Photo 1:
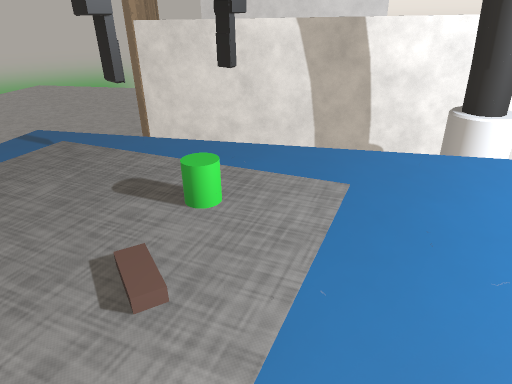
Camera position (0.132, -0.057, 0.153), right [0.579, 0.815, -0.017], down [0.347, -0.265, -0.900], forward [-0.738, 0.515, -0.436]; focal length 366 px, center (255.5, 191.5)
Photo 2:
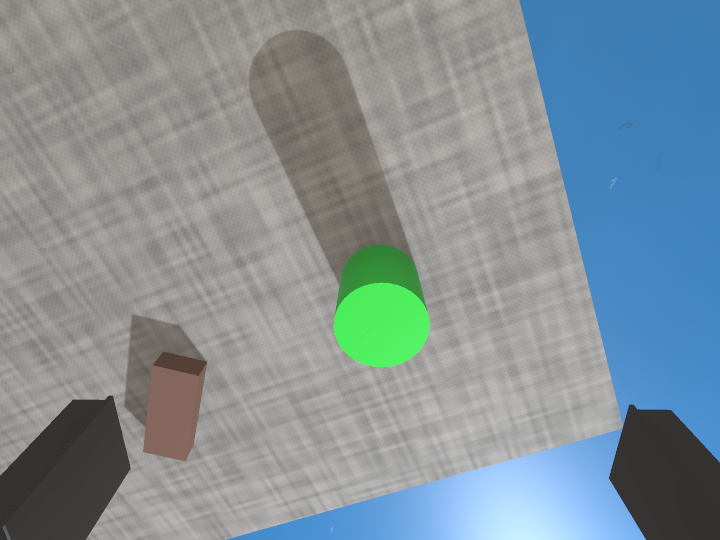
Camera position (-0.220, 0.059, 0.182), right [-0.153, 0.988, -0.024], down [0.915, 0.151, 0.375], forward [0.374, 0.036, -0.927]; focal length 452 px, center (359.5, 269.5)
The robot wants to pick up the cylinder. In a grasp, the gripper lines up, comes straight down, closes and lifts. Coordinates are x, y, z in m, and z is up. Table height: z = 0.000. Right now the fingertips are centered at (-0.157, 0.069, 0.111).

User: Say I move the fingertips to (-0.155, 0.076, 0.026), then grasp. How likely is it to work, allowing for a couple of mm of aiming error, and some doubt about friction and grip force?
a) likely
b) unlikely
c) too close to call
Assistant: a

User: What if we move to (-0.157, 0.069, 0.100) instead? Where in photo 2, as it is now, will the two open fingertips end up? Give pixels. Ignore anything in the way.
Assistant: (147, 398) and (592, 405)
